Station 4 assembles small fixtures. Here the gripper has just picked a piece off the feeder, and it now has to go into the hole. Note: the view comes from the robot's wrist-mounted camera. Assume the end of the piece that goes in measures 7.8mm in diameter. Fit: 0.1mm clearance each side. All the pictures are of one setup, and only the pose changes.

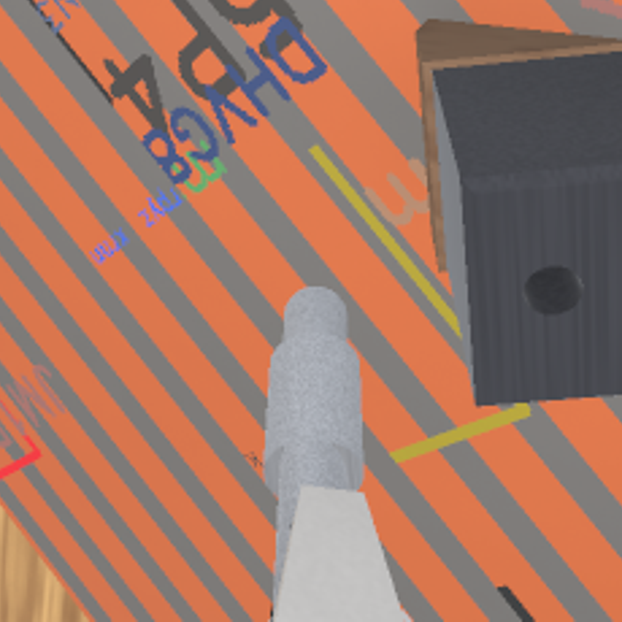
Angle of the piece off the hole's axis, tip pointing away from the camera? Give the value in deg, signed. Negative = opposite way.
-6
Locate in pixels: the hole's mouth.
(553, 290)
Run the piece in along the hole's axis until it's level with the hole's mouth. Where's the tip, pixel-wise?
(315, 253)

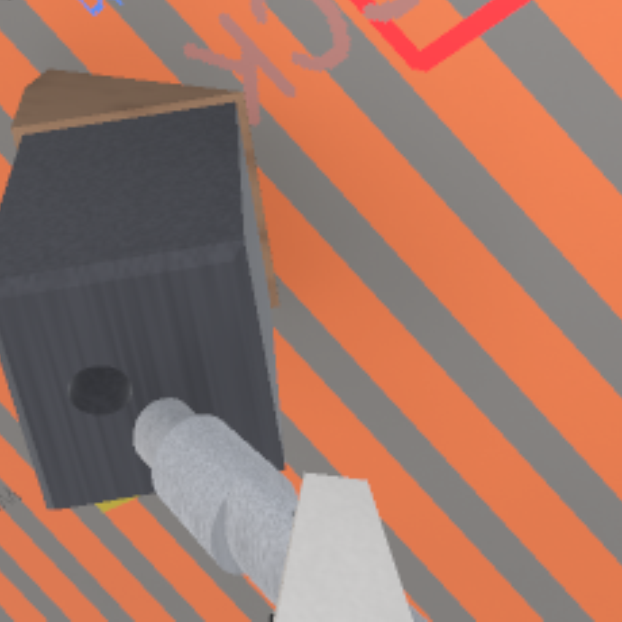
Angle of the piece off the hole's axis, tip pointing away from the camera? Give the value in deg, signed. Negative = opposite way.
22
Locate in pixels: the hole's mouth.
(100, 390)
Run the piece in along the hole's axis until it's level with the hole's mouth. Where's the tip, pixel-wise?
(160, 401)

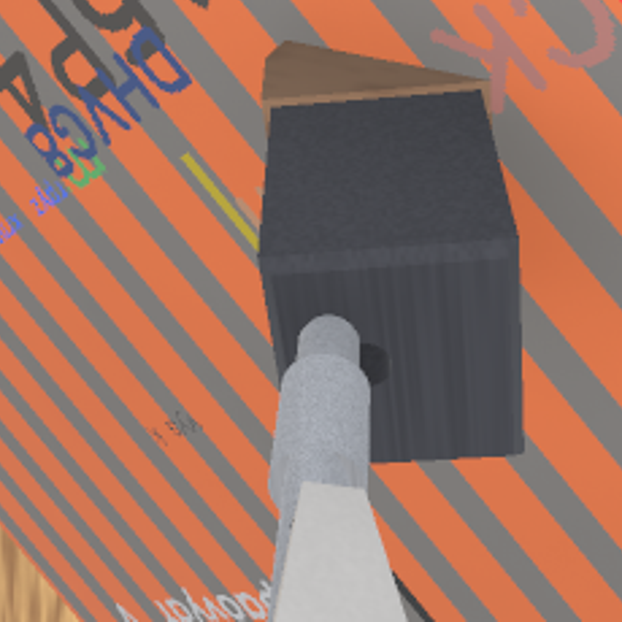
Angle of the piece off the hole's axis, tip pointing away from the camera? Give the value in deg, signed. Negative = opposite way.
7
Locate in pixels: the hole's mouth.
(361, 365)
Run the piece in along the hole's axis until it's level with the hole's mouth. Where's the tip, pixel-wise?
(329, 329)

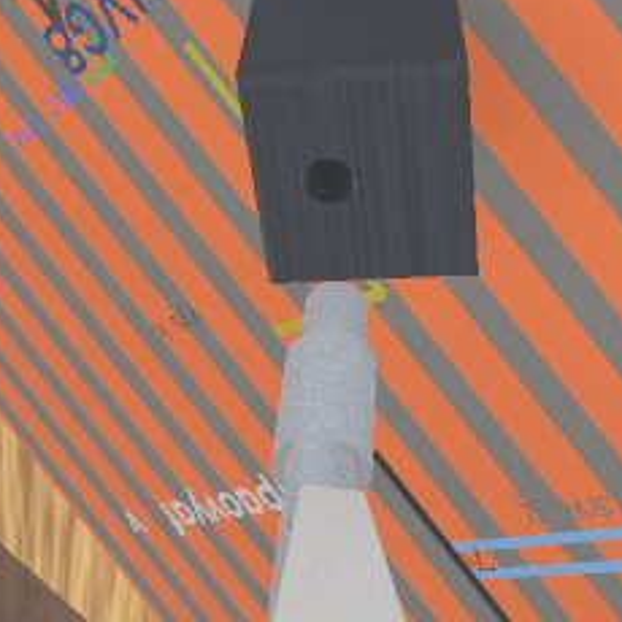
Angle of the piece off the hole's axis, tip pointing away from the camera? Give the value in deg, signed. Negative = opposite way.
-2
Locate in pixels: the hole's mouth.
(328, 181)
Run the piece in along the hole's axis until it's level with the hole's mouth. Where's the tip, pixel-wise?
(341, 183)

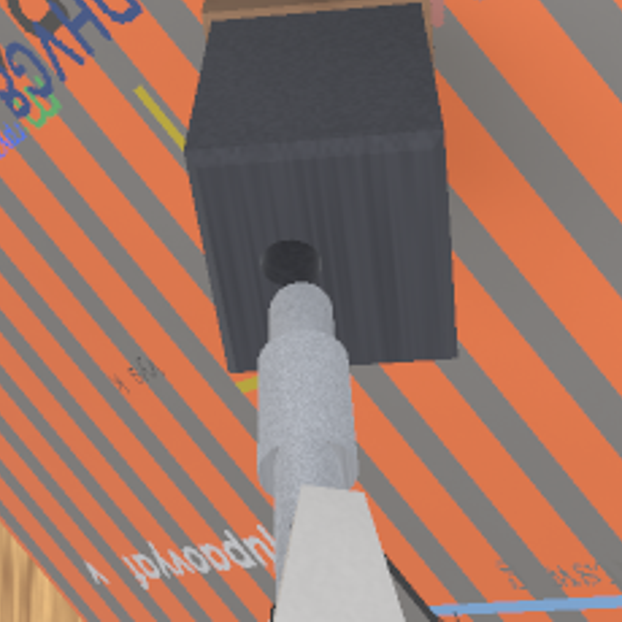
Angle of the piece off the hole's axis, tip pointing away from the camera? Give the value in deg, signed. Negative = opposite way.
-1
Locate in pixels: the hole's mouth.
(291, 264)
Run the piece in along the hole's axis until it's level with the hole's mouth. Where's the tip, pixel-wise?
(301, 266)

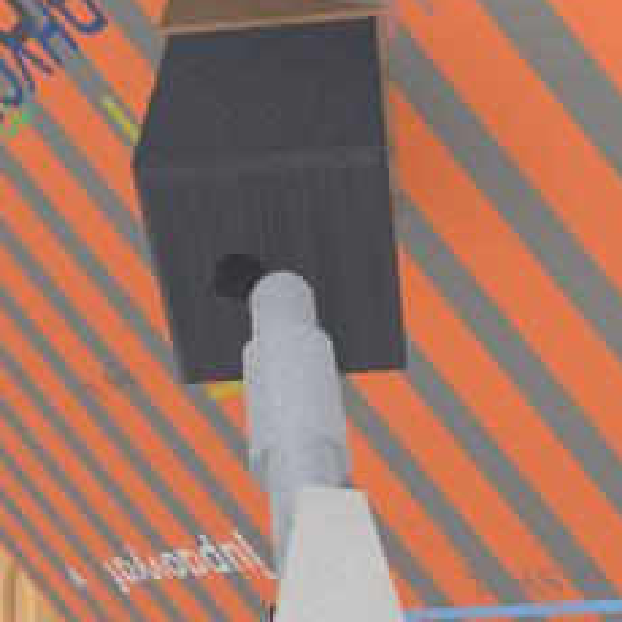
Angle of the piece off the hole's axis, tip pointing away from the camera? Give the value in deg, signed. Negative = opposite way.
-4
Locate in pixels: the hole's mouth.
(239, 277)
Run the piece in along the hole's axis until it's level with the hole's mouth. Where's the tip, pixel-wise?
(282, 251)

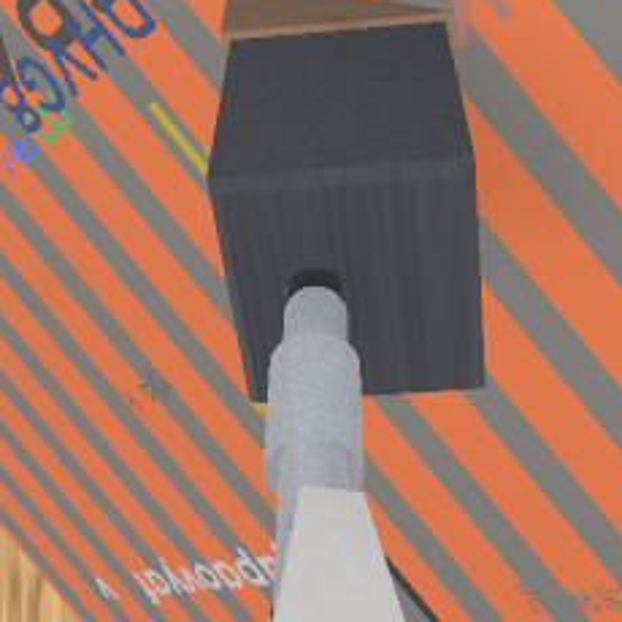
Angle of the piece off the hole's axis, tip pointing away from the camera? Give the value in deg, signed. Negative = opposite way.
0
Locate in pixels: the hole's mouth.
(316, 292)
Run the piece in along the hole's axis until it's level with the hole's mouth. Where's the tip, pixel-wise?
(316, 292)

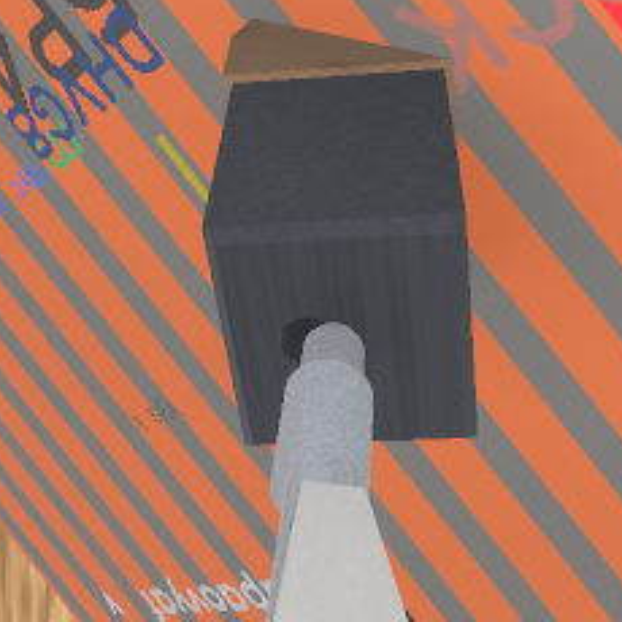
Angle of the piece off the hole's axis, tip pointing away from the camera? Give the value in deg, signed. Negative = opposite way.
8
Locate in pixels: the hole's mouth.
(309, 341)
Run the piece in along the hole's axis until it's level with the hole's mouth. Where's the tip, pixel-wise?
(334, 336)
